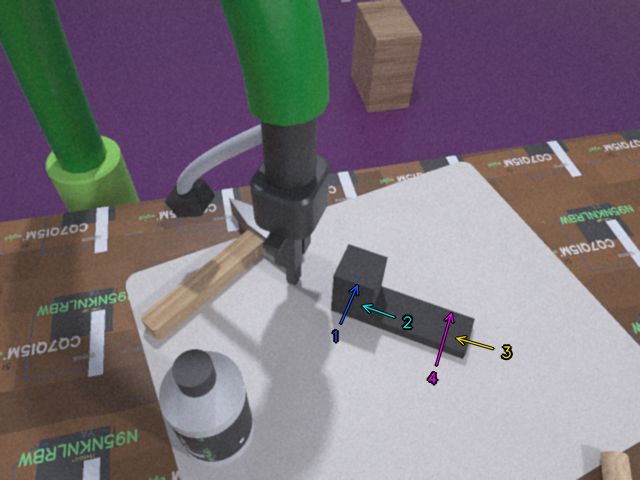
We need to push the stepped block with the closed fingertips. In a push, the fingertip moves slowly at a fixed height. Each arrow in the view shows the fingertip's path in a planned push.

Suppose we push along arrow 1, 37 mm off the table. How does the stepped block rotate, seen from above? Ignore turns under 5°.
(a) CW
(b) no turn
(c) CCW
a
